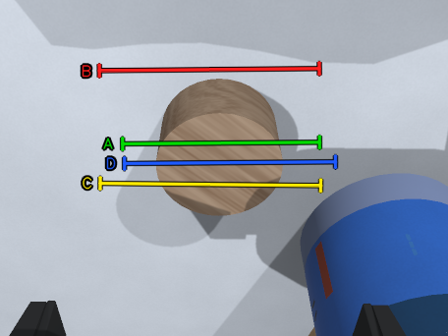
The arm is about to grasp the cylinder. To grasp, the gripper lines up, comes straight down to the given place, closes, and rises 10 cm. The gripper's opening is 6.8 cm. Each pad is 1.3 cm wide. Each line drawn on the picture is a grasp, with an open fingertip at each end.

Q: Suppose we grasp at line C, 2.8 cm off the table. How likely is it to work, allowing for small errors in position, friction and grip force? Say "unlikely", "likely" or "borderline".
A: unlikely
